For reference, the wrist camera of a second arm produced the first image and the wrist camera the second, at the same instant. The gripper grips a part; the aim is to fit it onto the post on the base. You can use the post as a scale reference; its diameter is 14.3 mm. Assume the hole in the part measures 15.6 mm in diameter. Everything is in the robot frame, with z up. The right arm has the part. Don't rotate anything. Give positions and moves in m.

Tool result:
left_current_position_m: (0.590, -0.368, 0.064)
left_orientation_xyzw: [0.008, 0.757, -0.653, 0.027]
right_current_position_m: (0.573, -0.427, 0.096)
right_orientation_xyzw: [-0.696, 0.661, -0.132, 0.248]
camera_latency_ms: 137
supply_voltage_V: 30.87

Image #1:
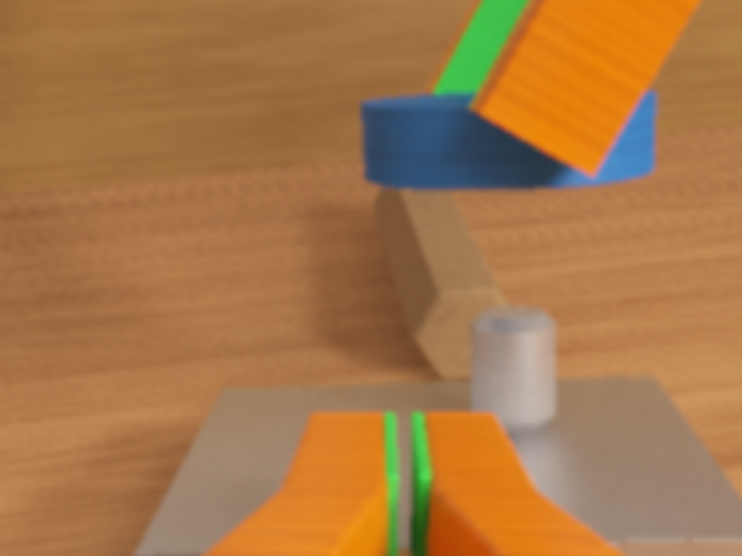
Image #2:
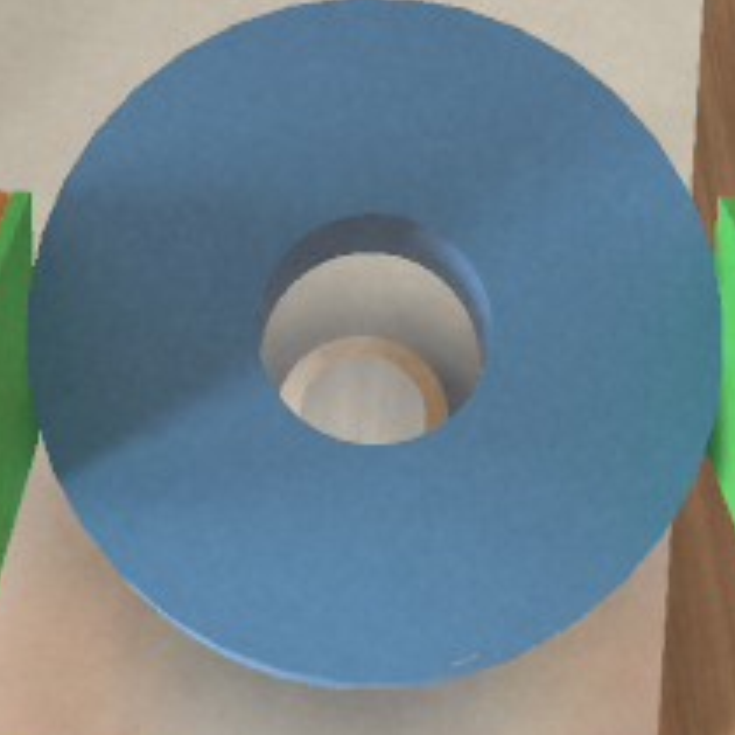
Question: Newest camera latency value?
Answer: 137 ms

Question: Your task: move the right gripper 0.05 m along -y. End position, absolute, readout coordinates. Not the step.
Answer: (0.573, -0.477, 0.096)
